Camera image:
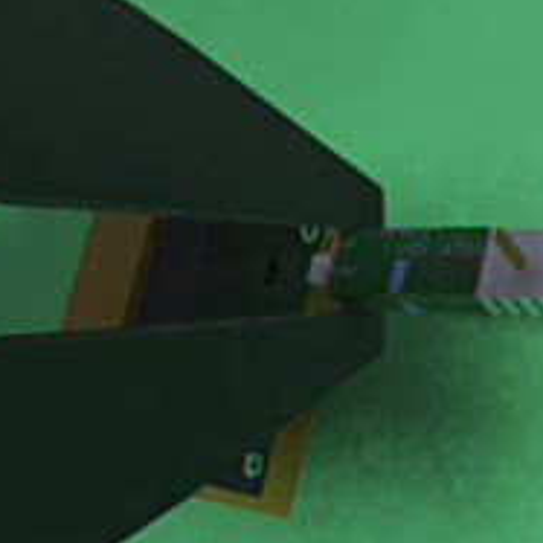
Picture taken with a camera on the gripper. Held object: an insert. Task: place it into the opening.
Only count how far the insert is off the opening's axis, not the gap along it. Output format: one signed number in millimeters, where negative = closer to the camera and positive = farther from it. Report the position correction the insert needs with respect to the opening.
1.2
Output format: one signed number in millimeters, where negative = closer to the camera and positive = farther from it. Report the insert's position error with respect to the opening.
-1.2
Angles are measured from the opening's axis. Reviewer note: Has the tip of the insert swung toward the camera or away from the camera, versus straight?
The tip has swung 6.7° toward the camera.
